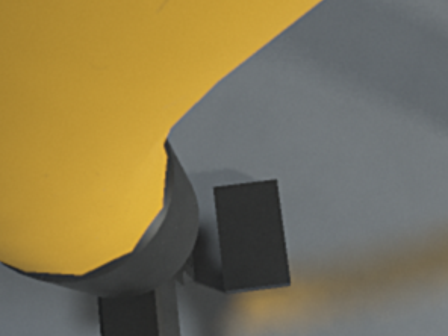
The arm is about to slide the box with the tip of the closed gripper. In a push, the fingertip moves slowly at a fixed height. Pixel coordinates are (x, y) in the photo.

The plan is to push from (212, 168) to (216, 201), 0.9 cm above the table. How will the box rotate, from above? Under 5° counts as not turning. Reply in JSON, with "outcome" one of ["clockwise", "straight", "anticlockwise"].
{"outcome": "anticlockwise"}
